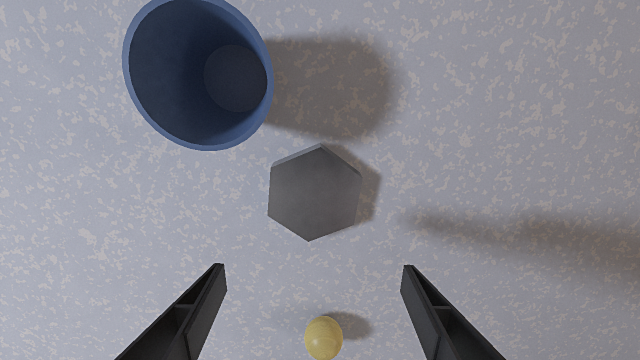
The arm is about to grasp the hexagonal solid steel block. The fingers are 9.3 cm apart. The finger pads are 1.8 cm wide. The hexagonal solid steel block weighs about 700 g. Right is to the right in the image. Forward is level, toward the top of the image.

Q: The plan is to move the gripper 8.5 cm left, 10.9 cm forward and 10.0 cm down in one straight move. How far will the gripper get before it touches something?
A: About 13.8 cm

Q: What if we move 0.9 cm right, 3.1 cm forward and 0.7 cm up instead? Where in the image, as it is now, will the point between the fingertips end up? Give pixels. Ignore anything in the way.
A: [332, 234]

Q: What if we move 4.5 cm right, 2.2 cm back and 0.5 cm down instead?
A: [392, 301]
